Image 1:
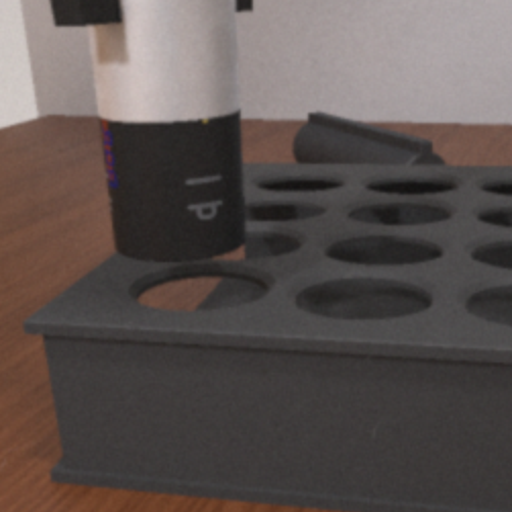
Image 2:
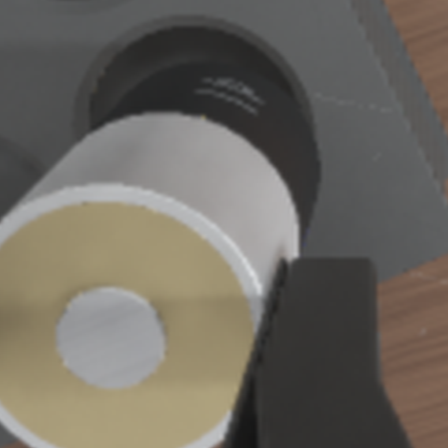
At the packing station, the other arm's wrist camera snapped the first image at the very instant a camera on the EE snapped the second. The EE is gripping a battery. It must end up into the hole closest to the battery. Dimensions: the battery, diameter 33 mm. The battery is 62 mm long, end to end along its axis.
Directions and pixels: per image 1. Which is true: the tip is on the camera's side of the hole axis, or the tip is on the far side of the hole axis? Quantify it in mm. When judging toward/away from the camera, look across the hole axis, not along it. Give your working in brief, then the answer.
Image 1: tip at (180, 243), hole at (202, 285)
Image 2: tip at (210, 168), hole at (193, 134)
Let g be the gap along the axis, d the offset away from image 1's camera, and s the offset to the right in image 1
s ≈ -4.6 mm
In image 1 it looks 10.5 mm out along the axis: 0.95 g + 0.31 d = 10.5
In image 2 it looks 2.8 mm out along the axis: 0.32 g + 0.93 d - 0.17 s = 2.8
Solving: g = 11.7 mm, d = -1.8 mm
Answer: Camera's side, 1.8 mm
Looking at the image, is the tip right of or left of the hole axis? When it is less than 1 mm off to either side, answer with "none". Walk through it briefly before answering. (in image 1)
Tip at (180, 243), hole at (202, 285)
Gap along the axis ≈ 11.7 mm
Pushed straight in, it lands at (184, 288)
Its miss has a component of 17.8 px left
Scale that way ≈ 3.87 px/mm
Offset = 17.8 / 3.87 = 4.6 mm
Answer: Left
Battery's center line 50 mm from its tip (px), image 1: (162, 20)
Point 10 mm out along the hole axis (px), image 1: (199, 247)
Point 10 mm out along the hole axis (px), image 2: (181, 152)
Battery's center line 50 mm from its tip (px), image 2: (136, 295)
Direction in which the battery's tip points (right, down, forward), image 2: [-0.01, -0.27, 0.96]
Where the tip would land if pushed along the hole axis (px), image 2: (223, 146)
